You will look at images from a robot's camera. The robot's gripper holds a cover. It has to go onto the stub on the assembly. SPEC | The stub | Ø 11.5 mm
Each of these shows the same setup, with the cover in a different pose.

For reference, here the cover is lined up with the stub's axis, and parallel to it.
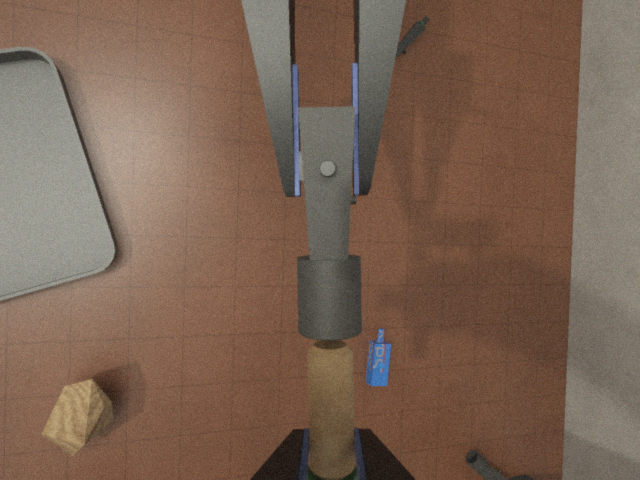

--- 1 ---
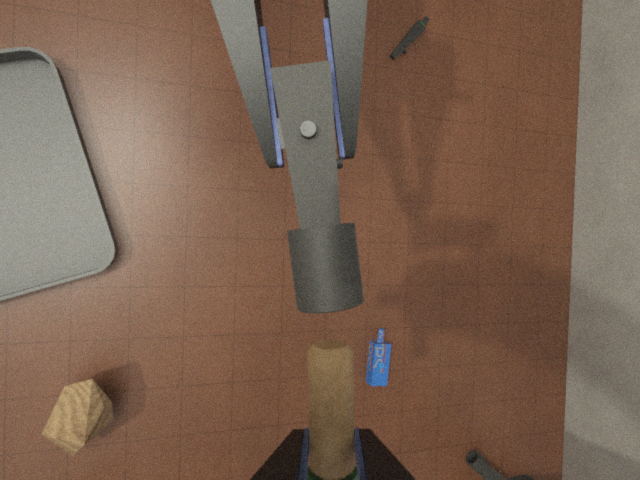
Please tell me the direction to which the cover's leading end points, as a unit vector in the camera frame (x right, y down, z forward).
[0.12, 0.99, 0.05]
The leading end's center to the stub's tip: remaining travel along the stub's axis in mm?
11.1 mm

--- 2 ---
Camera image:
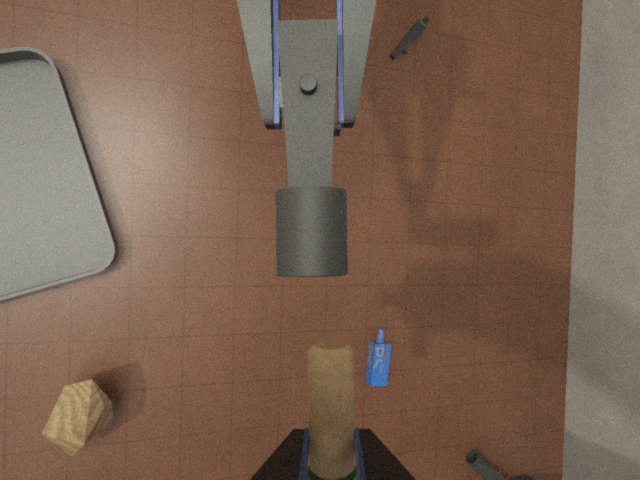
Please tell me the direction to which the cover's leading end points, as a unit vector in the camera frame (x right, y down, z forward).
[0.01, 1.00, -0.03]
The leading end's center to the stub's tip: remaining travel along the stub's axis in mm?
19.0 mm

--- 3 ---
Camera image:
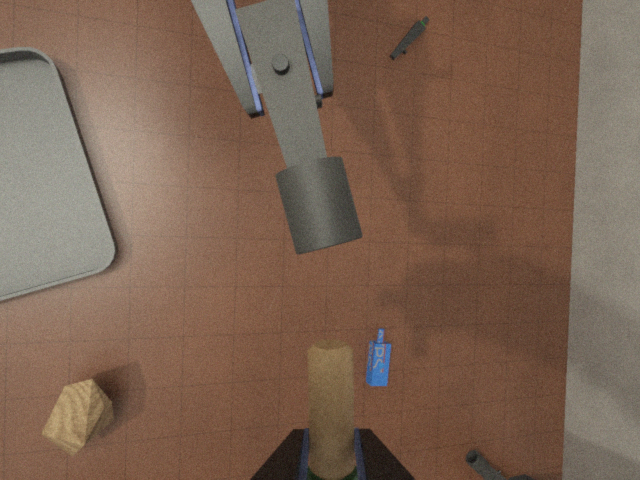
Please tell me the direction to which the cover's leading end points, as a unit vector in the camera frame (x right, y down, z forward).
[0.26, 0.97, 0.01]
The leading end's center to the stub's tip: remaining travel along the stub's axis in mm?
25.2 mm
